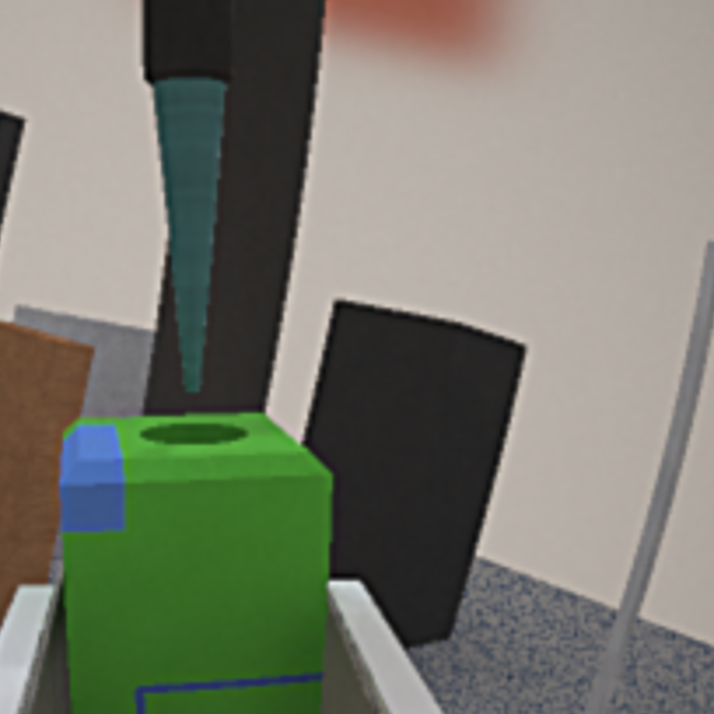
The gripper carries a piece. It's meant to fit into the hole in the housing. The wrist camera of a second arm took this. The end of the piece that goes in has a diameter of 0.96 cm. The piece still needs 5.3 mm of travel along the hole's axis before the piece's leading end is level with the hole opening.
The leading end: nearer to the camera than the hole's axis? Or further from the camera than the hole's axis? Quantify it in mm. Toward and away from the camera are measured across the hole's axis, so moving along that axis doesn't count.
Hard to tell from this view: probably between 1.0 mm nearer and 9.0 mm further. A closer look or another angle would help.
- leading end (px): (192, 390)
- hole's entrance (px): (193, 433)
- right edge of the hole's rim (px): (248, 432)
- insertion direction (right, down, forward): [0.02, 0.98, 0.17]
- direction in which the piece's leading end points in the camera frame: [0.02, 0.98, 0.17]
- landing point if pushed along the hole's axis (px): (192, 430)
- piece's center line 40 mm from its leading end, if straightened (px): (188, 87)
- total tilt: 0°
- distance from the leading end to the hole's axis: 1.9 mm
